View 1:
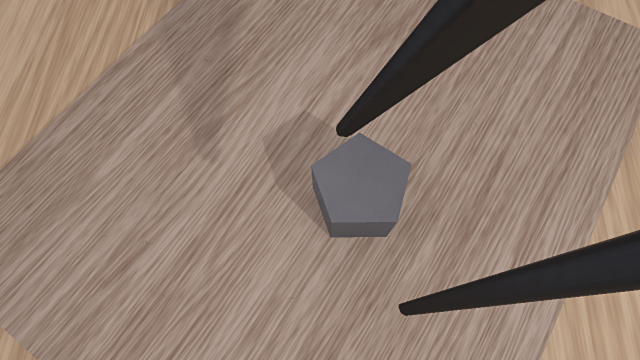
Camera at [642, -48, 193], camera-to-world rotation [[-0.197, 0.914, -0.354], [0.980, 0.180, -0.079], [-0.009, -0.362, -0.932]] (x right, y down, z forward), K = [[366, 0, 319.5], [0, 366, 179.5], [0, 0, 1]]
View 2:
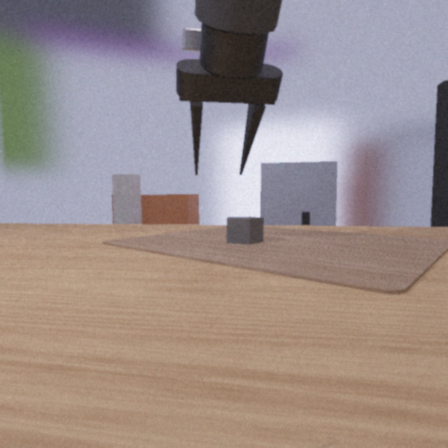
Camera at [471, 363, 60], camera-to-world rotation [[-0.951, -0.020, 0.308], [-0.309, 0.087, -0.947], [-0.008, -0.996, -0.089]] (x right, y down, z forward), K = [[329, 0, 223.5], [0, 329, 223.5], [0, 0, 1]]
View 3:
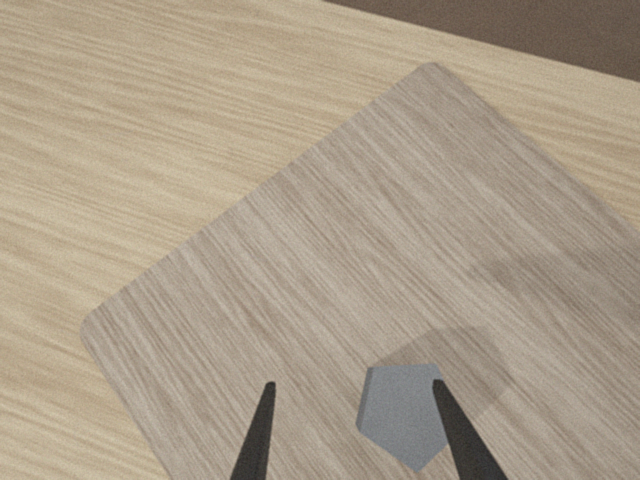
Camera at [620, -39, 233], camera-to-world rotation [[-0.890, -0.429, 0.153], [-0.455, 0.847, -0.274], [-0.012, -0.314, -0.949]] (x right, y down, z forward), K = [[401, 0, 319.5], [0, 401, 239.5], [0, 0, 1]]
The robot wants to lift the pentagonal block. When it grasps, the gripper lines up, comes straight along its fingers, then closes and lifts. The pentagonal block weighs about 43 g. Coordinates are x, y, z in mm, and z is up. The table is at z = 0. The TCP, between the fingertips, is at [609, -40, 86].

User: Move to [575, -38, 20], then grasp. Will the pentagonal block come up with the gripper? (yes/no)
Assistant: yes

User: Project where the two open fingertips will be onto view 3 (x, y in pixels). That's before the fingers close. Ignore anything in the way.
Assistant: [350, 420] and [461, 418]

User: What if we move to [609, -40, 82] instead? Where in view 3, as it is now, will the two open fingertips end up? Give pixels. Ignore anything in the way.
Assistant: [277, 386] and [429, 384]

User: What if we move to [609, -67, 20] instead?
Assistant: [316, 332] and [420, 330]
